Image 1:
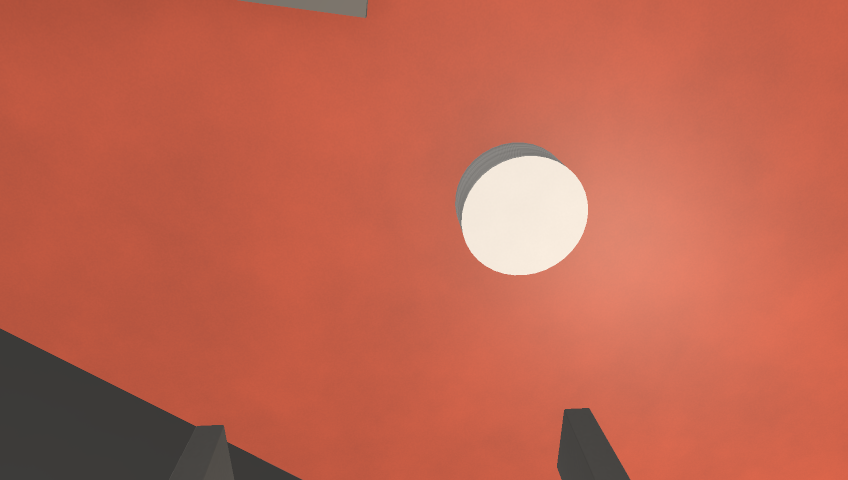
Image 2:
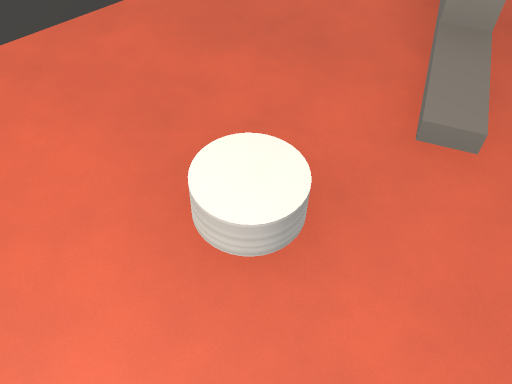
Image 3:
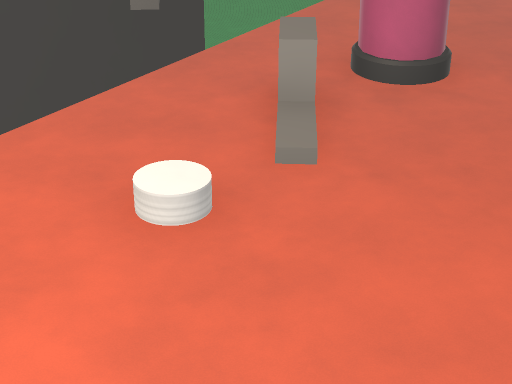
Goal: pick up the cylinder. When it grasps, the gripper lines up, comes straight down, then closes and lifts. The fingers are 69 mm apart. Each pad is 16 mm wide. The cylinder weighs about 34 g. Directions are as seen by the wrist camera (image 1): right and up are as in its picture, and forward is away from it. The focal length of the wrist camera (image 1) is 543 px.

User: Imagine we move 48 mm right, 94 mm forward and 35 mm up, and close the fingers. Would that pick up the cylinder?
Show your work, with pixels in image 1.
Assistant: Open fingertips: (446, 263) and (624, 258)
Their height above the table: 24 mm
Way in: clear.
Between the pads: nothing. They close 3 mm short of it.
Answer: No

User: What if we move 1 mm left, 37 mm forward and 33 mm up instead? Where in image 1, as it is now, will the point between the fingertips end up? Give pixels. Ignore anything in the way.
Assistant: (402, 277)

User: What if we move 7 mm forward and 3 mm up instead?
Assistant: (399, 422)
